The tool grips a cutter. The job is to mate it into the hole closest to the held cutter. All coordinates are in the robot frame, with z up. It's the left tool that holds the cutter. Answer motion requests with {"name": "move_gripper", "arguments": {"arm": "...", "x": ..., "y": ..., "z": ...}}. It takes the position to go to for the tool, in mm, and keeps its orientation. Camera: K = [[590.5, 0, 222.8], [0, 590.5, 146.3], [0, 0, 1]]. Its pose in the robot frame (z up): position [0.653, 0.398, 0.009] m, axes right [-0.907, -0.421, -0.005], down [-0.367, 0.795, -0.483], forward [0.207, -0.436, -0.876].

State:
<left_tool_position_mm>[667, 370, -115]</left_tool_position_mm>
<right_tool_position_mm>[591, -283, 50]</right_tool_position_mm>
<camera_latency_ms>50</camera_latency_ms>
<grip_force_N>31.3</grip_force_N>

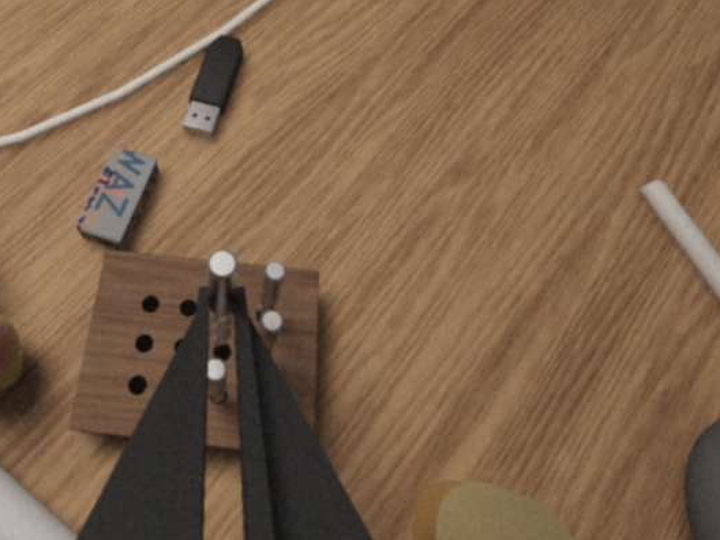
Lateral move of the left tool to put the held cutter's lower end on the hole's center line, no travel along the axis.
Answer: {"name": "move_gripper", "arguments": {"arm": "left", "x": 667, "y": 369, "z": -115}}
